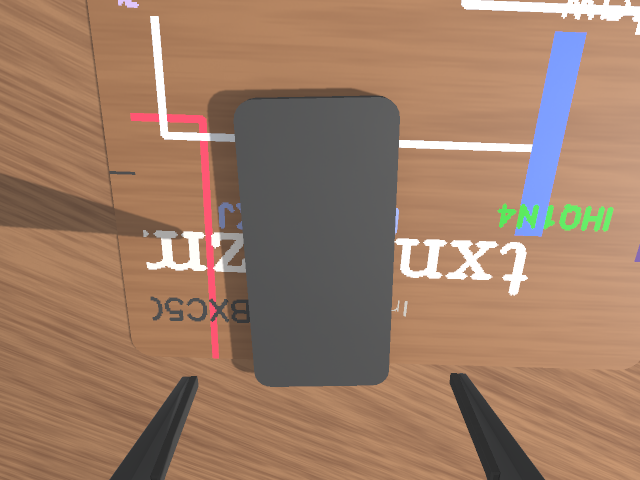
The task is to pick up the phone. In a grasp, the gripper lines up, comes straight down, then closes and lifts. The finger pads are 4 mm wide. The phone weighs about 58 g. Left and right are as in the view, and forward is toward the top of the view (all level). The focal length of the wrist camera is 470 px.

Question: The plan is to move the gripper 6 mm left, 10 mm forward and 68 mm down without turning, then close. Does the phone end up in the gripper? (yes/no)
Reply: yes
